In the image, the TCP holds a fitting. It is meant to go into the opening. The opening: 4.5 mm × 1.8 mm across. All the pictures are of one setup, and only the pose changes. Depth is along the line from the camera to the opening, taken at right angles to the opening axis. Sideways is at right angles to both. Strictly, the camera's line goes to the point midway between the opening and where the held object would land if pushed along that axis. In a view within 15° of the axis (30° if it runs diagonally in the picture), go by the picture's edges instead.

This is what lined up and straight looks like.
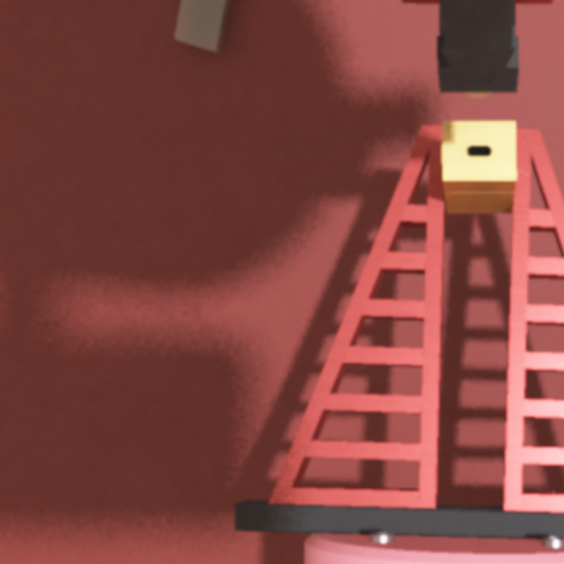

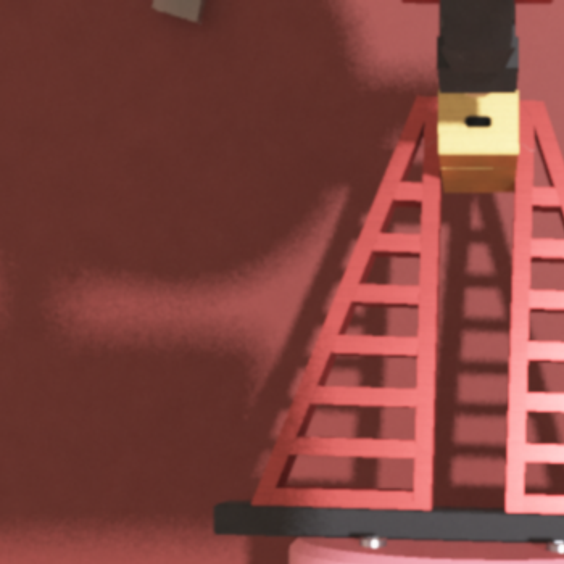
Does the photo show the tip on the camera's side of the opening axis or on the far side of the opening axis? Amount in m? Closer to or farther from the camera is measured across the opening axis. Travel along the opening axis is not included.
Camera's side, 0.0001 m
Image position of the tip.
(478, 95)
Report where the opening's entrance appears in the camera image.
(478, 121)

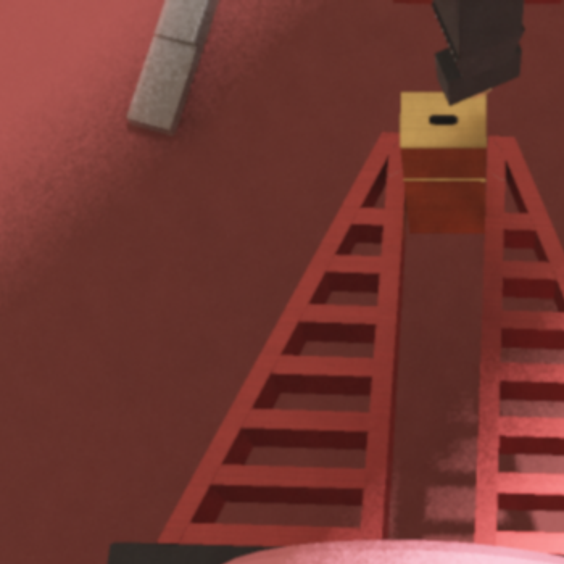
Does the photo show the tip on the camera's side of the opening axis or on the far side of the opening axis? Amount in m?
Far side, 0.0028 m
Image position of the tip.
(478, 94)
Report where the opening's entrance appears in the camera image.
(443, 119)

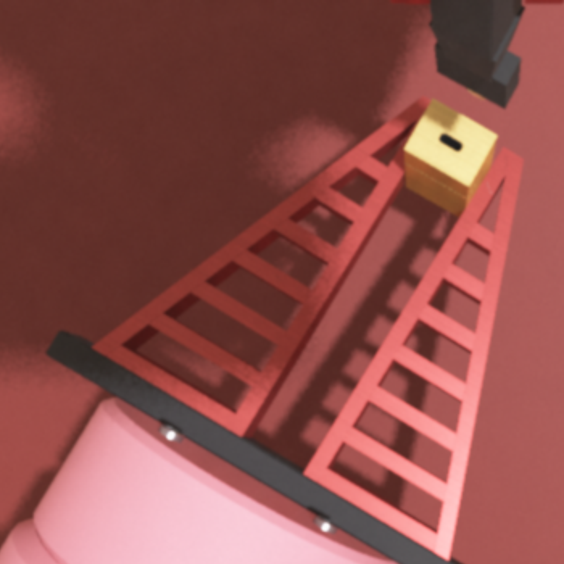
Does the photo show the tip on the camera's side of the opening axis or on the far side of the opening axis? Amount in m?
Camera's side, 0.0011 m
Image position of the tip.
(478, 94)
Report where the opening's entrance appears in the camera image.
(451, 142)

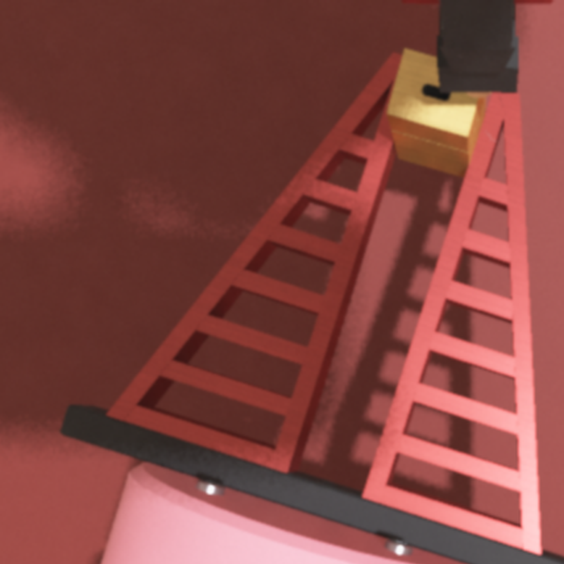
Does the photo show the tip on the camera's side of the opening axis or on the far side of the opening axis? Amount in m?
Camera's side, 0.0022 m
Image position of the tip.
(478, 94)
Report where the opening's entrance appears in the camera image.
(436, 92)

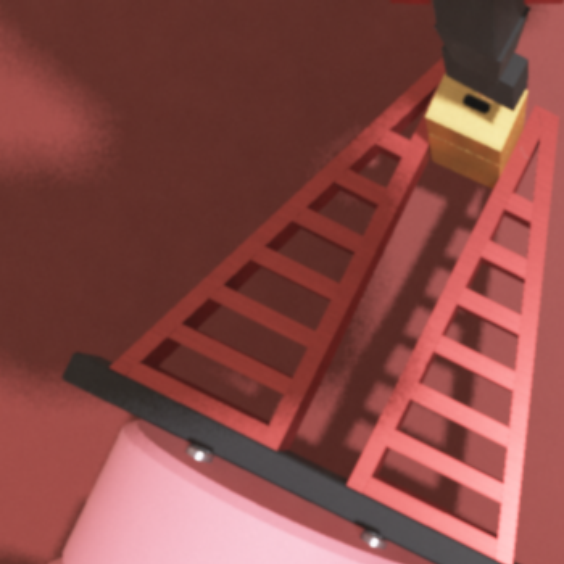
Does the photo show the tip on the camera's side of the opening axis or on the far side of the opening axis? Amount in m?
Camera's side, 0.0017 m
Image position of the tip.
(488, 98)
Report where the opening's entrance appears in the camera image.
(476, 103)

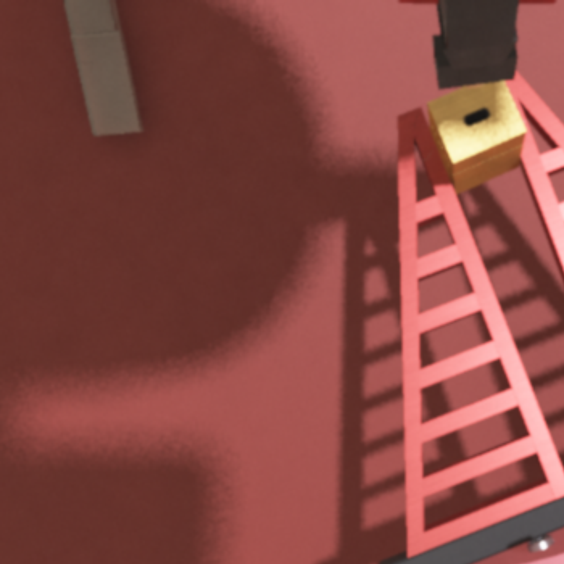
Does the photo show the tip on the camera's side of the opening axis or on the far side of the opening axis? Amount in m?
Far side, 0.0014 m
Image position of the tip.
(473, 85)
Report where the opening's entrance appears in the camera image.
(476, 117)

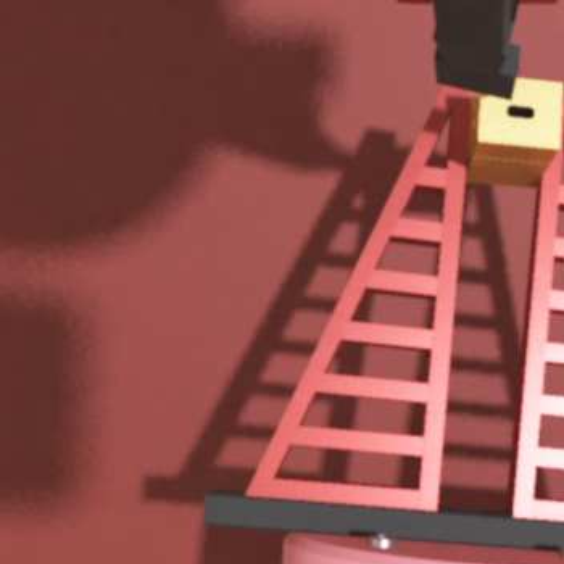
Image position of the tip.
(477, 94)
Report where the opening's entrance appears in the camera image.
(520, 112)
